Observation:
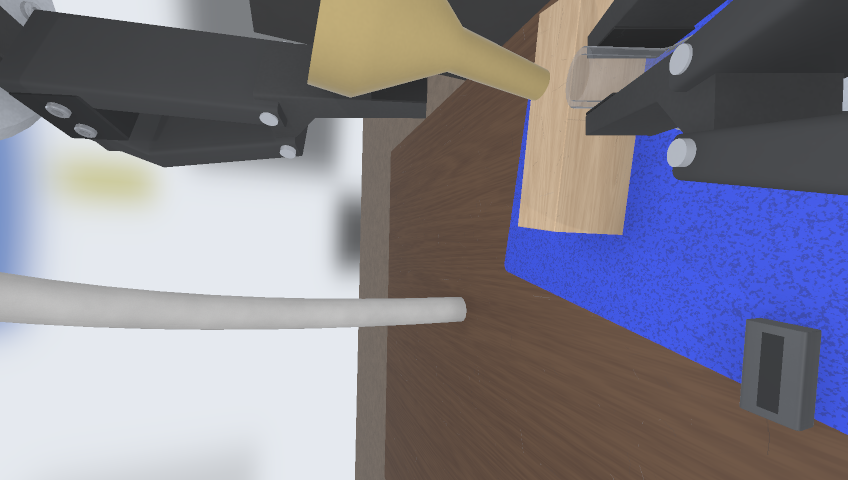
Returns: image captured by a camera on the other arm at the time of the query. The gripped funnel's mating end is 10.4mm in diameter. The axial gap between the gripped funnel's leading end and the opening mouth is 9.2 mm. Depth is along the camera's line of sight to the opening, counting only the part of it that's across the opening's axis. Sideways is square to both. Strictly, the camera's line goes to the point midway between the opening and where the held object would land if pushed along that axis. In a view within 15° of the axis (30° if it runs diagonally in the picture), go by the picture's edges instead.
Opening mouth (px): (578, 78)
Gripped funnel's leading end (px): (539, 85)
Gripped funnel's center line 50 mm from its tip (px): (362, 11)
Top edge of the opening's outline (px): (583, 53)
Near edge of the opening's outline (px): (588, 78)
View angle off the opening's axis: 66°
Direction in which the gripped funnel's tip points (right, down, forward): [0.91, 0.16, 0.38]
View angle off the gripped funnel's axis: 58°
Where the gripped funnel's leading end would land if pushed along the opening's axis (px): (571, 86)
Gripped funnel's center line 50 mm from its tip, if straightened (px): (357, 80)
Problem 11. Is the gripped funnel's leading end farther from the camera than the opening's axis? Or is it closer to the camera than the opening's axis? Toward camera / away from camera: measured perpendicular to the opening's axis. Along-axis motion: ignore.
Farther
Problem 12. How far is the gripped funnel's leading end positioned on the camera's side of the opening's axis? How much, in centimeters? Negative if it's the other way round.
-0.33
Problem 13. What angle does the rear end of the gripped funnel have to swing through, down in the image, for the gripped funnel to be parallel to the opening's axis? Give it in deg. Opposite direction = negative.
16
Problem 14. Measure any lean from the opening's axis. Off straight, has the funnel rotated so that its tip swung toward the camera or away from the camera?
Away from the camera
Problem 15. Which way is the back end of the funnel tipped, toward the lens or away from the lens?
Toward the lens
